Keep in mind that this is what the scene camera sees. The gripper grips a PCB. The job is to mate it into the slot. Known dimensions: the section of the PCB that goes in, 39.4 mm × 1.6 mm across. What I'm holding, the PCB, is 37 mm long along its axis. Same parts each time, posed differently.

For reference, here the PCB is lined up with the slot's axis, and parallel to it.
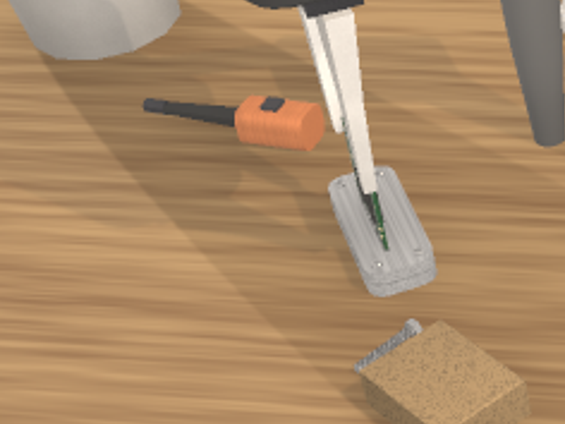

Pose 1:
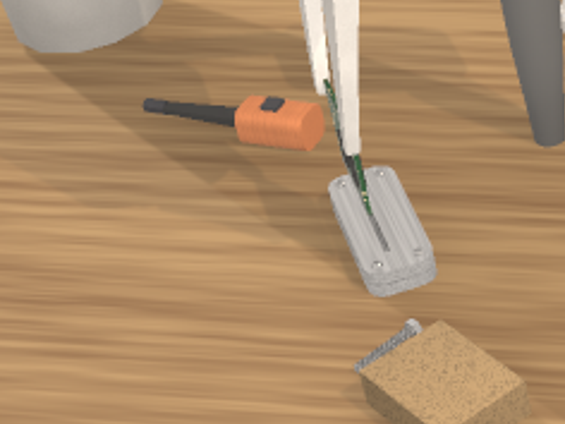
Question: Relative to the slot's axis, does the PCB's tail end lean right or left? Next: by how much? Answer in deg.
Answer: 0.0°
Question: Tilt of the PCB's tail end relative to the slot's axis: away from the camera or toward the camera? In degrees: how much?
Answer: away, 0.3°
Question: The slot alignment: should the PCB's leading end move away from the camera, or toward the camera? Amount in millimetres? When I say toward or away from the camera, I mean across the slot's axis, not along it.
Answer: away, 1.9 mm
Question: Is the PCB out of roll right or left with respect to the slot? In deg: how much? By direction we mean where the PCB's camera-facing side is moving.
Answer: 0.0°
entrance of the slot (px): (374, 222)
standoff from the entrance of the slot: 19.3 mm
